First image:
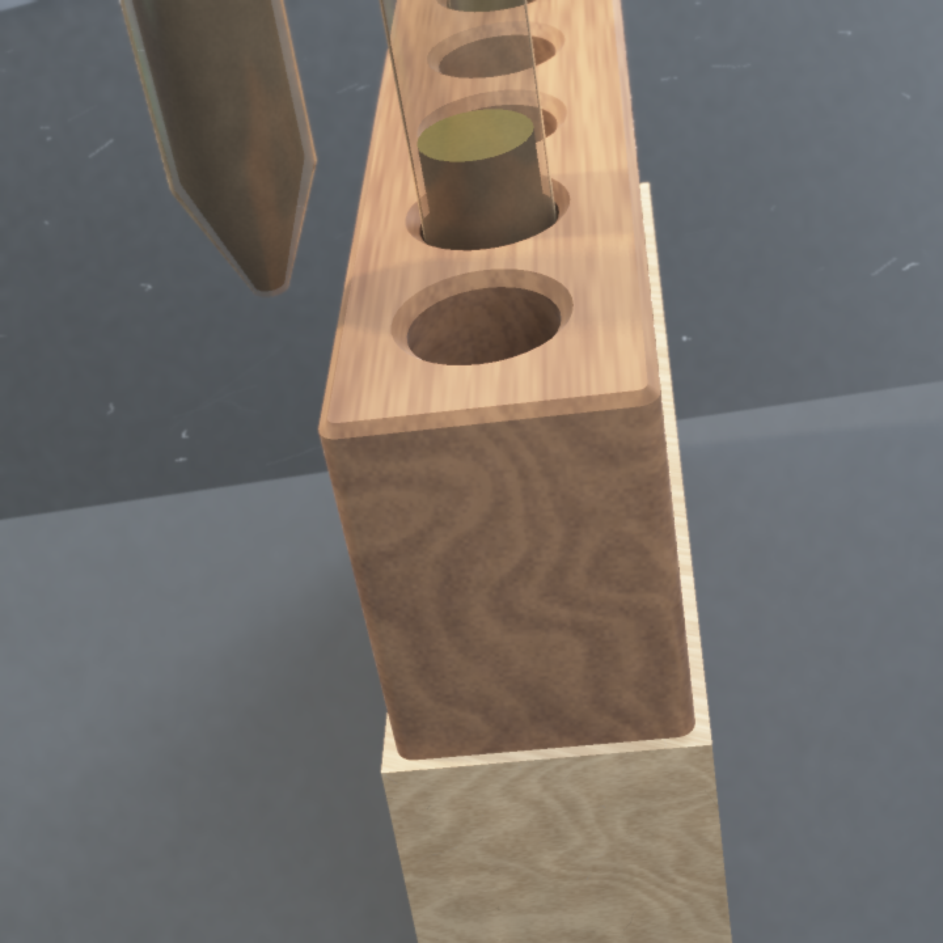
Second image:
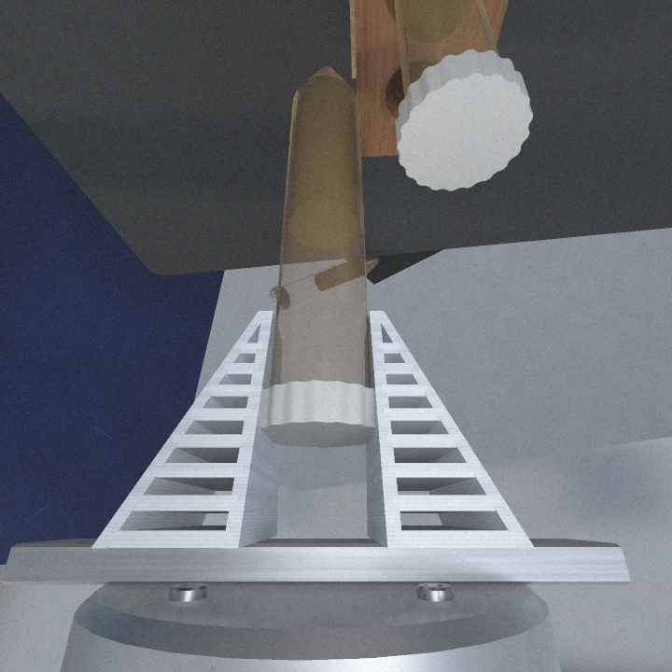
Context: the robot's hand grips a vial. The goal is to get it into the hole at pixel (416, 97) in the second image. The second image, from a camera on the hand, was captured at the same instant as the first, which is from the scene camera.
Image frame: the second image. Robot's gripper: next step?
Shift the vial 31.4 mm right and 13.5 mm away from the camera. Then guide it straight in.
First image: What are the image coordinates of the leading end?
(270, 288)
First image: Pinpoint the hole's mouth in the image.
(481, 315)
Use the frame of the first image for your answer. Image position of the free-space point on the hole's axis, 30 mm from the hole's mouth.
(449, 125)
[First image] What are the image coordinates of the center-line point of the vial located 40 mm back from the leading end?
(211, 38)
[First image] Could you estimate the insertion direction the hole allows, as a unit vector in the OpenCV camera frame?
[0.15, 0.80, 0.57]
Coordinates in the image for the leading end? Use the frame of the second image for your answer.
(326, 74)
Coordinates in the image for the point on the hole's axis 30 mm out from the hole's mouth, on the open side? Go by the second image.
(423, 153)
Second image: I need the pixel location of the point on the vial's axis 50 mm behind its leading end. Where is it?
(324, 178)
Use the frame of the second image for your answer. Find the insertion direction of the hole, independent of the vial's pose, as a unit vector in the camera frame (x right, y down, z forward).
[0.01, -0.90, 0.43]
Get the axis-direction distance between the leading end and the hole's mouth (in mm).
2.4 mm
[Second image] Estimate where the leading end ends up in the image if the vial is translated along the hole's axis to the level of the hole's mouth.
(326, 70)
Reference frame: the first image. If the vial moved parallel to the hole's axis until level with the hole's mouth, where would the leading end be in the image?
(274, 301)
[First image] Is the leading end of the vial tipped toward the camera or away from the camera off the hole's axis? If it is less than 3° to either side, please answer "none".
none
